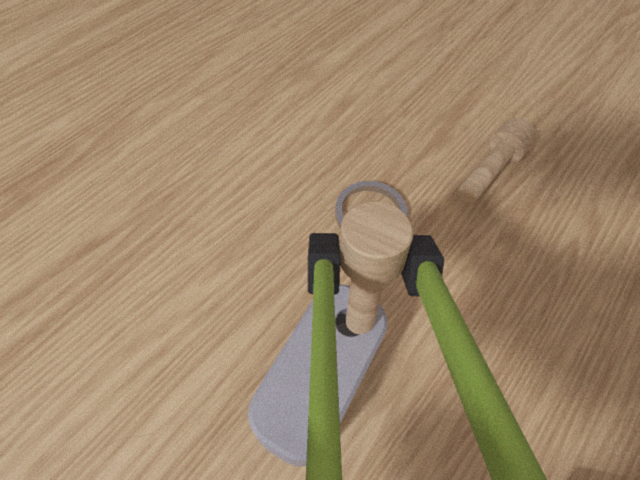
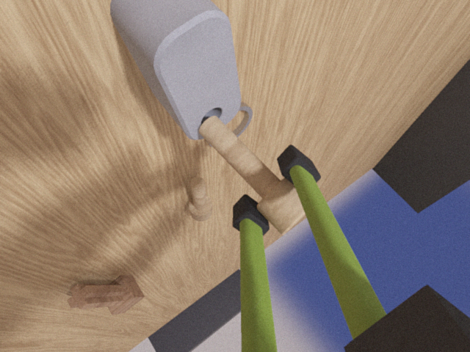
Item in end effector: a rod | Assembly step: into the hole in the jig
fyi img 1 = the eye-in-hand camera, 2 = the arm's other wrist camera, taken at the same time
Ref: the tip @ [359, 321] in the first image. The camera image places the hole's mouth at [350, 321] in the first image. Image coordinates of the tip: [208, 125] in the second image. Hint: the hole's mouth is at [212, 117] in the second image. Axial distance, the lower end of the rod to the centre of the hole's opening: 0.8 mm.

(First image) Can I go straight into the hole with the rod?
No. Tilt the rod's tail end 4° to the right and 5° toward the viewer, pivoting on its tip. Shift the rod 3.2 mm to the left and 1.2 mm toward the viewer. Then guide it straight in.
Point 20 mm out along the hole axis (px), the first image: [356, 300]
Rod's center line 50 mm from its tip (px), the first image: [375, 237]
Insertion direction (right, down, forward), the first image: [-0.05, 0.50, 0.86]
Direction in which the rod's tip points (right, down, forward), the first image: [-0.01, 0.60, 0.80]
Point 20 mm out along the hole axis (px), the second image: [240, 150]
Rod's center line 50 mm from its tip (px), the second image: [291, 209]
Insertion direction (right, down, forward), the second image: [-0.60, -0.73, 0.34]
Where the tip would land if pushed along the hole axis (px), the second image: [207, 123]
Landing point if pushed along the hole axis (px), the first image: [359, 321]
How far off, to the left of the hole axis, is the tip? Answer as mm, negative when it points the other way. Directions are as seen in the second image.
+3.2
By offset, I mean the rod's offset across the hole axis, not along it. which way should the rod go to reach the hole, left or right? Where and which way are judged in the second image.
right
